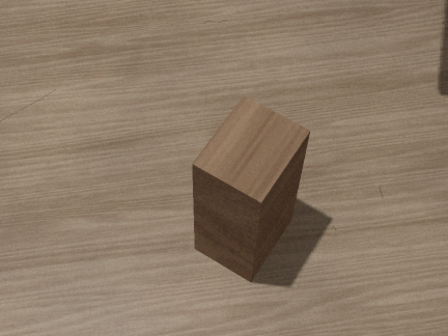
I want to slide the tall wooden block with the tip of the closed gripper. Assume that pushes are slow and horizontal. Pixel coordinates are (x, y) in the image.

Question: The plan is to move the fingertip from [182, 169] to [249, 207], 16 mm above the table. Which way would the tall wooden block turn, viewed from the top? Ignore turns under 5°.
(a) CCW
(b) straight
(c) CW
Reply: c
